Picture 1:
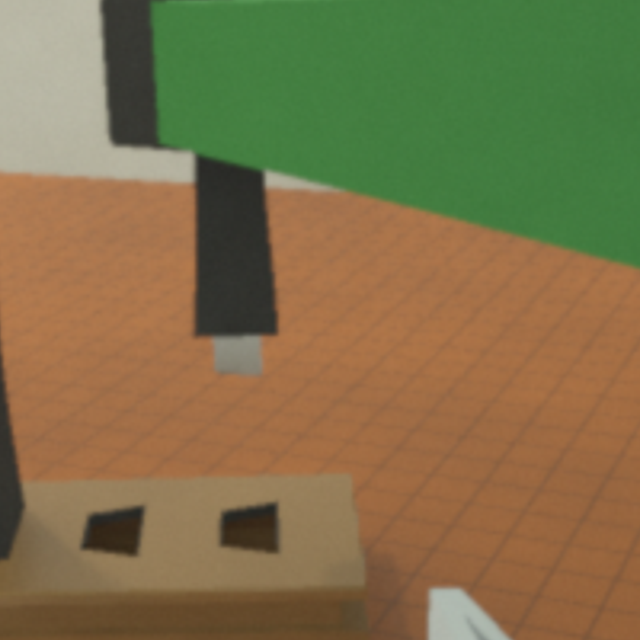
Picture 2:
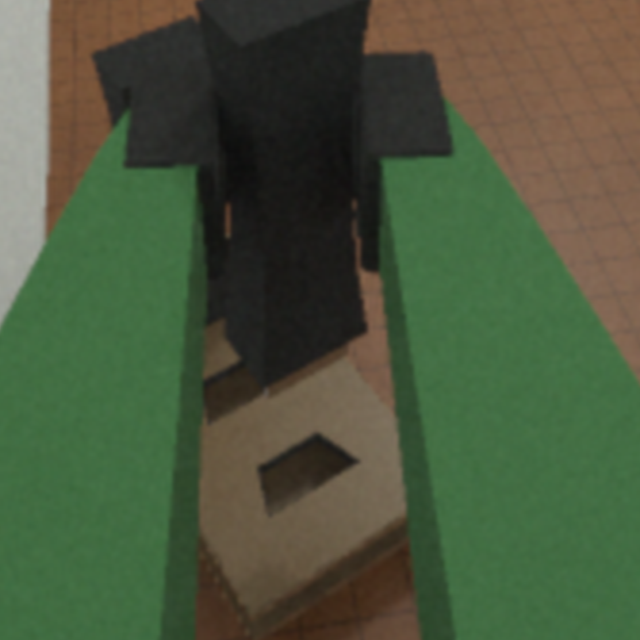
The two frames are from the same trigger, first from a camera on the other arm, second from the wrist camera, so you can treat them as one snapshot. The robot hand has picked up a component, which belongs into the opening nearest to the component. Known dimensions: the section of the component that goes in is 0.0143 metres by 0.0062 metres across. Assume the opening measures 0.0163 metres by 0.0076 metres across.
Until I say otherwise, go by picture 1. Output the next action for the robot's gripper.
It's lined up and straight, so slide it straight in.
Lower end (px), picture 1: (238, 360)
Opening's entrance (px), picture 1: (249, 527)
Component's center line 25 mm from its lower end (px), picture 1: (230, 180)
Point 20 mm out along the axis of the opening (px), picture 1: (243, 392)
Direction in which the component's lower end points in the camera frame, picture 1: [0.07, 0.96, 0.27]
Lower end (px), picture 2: (297, 363)
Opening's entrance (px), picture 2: (301, 468)
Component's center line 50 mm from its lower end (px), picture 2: (286, 95)
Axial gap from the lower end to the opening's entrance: 24 mm
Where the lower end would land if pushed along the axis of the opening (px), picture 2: (301, 466)
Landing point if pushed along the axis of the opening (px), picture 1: (246, 526)
